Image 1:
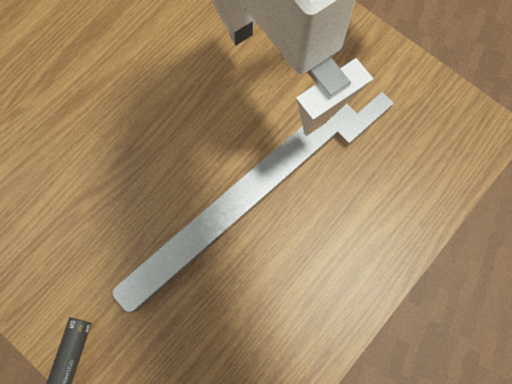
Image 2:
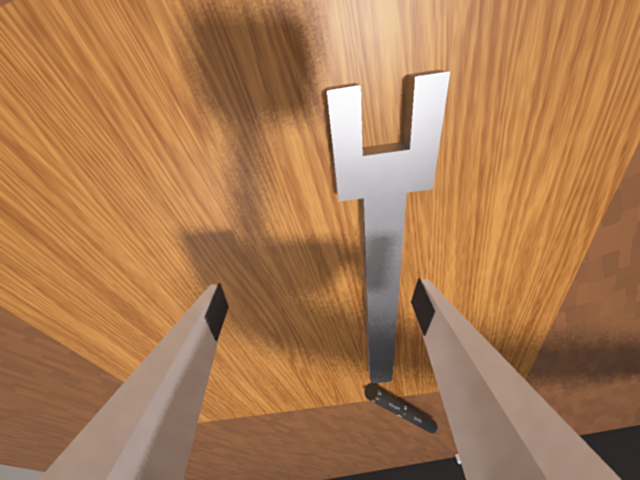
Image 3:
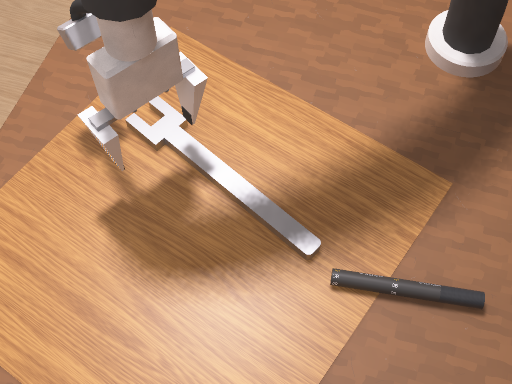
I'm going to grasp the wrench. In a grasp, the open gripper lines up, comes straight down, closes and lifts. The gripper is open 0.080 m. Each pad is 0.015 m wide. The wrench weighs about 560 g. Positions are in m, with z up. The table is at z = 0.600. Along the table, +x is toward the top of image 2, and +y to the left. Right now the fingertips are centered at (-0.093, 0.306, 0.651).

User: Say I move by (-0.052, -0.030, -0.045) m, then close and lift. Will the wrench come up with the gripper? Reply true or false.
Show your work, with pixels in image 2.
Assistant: Open fingertips: (303, 293) and (419, 290)
Their height above the table: 0.006 m
Way in: clear.
The fingers overlap it by 0.006 m from their tips.
Width at the pads: 0.020 m
Once gripped, the pads press on it head-on.
Weight: about 560 g
Center of mass: (381, 279), 0.013 m horizontally from the middle of where it's gripped
The pads can hold that.
Answer: true

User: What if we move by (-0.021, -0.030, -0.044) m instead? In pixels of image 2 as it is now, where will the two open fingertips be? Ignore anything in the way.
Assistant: (301, 261) and (431, 258)

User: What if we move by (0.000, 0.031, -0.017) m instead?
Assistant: (170, 268) and (339, 264)
